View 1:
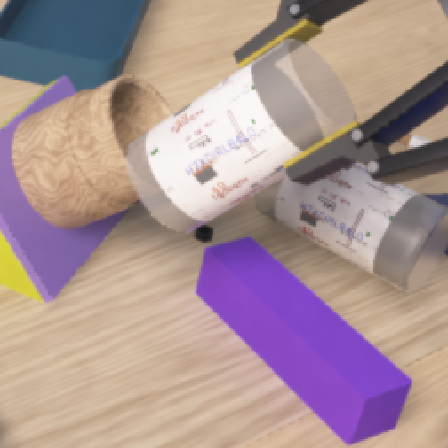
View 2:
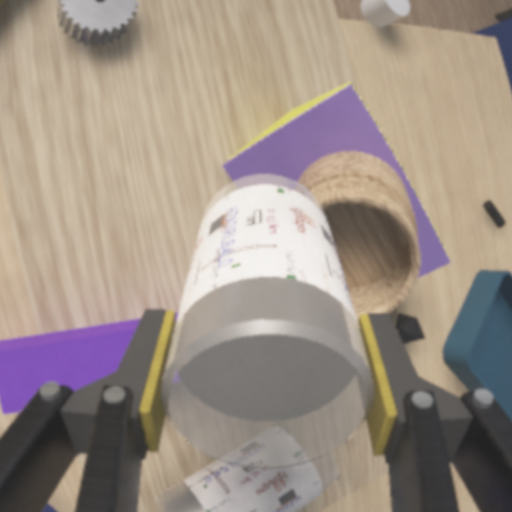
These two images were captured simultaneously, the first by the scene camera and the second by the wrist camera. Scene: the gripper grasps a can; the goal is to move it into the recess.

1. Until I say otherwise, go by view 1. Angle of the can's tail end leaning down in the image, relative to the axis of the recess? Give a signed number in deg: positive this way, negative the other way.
-9
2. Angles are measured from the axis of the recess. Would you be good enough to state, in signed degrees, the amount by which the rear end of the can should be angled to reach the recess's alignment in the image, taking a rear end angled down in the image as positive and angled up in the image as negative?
+9°
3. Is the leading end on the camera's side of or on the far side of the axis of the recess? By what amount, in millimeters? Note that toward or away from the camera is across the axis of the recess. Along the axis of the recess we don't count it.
camera's side, 28.1 mm
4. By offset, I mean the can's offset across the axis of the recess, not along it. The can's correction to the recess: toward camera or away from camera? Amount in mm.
Away from camera, 28.1 mm.
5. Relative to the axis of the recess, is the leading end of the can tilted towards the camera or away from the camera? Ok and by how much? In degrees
towards, 4°
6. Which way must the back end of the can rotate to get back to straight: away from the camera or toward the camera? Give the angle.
Toward the camera, 4°
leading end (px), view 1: [159, 187]
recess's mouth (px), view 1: [147, 130]
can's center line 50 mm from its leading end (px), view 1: [242, 135]
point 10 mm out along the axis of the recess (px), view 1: [163, 123]
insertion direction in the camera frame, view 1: [-0.70, 0.37, 0.61]
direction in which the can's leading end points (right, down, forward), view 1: [-0.67, 0.53, 0.53]
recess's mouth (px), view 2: [350, 264]
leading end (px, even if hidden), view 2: [264, 232]
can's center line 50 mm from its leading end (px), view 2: [266, 303]
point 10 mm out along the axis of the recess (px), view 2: [350, 276]
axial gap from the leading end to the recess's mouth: 10.5 mm
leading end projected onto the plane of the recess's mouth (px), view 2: [268, 221]
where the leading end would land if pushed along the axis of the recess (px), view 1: [142, 194]
